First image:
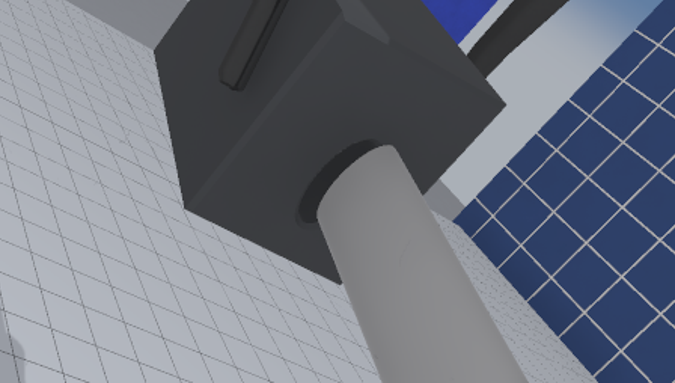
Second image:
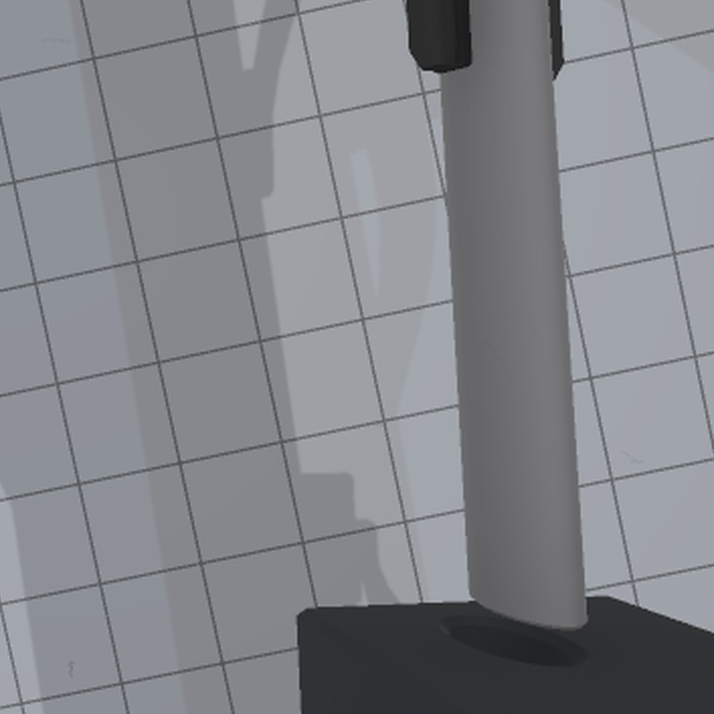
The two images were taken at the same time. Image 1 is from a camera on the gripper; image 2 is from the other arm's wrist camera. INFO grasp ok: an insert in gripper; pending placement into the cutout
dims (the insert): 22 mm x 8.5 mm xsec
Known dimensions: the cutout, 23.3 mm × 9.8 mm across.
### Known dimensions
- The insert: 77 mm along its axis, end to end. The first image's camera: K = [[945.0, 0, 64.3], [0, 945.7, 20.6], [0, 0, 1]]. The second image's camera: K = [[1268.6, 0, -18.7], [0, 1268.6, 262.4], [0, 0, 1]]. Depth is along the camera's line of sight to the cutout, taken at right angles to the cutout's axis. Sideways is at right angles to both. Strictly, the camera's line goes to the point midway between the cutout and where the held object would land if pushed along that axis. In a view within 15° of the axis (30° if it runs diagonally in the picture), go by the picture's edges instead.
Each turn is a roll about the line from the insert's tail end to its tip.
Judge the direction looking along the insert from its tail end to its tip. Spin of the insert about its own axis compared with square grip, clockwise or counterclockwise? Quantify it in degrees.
Clockwise, 31°
